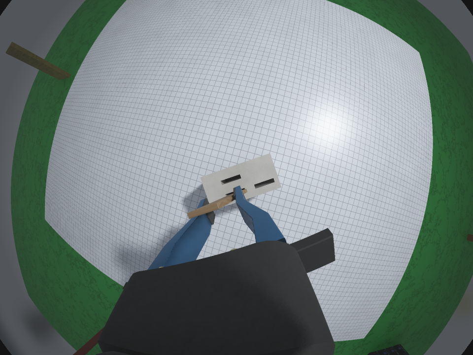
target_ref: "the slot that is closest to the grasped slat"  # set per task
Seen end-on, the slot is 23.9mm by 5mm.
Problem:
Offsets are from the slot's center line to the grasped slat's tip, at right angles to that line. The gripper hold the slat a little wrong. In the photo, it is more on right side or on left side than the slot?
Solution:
Right side
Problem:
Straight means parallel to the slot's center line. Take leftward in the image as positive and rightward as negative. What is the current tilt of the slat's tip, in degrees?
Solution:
-10°
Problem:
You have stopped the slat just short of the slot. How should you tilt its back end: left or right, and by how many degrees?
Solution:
Right, 10°
